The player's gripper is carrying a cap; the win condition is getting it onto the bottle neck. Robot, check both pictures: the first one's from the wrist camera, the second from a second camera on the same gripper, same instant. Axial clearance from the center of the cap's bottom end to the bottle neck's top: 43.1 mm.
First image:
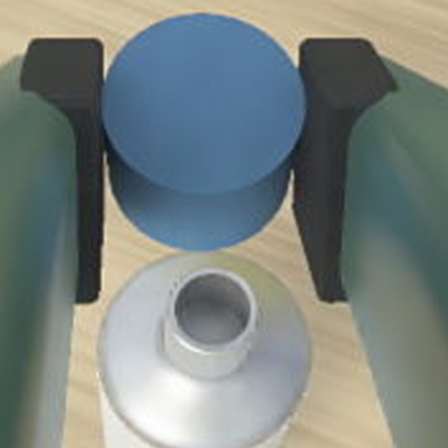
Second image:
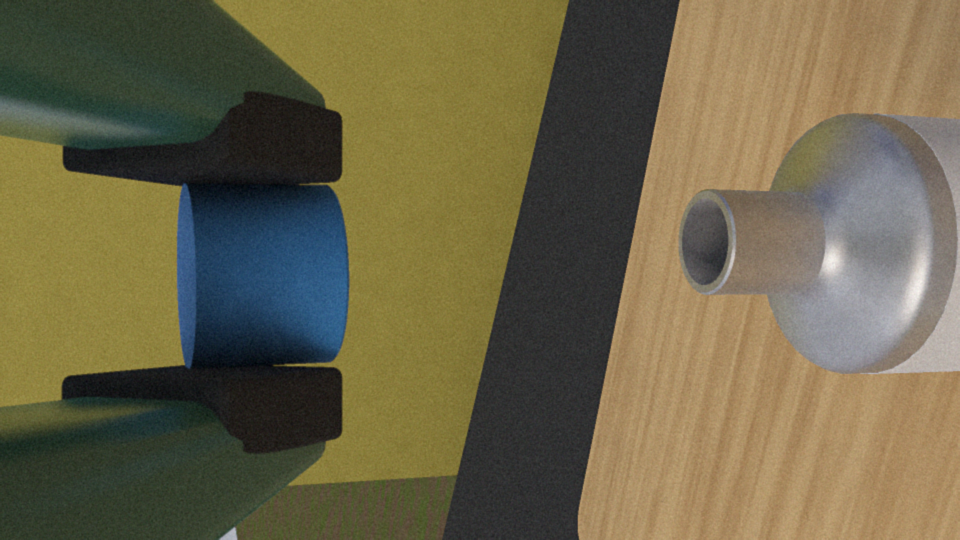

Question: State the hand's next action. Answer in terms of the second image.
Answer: Shift the cap 4 mm up in the image. Then push it straight on.
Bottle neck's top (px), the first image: (212, 309)
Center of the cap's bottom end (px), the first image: (199, 166)
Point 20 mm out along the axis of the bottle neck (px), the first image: (222, 254)
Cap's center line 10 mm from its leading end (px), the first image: (202, 120)
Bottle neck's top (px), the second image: (704, 241)
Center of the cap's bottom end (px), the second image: (328, 273)
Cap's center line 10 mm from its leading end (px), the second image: (227, 275)
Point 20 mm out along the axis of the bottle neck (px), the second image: (542, 239)
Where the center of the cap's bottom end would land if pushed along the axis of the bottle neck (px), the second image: (702, 275)
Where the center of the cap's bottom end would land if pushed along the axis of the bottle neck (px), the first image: (183, 306)
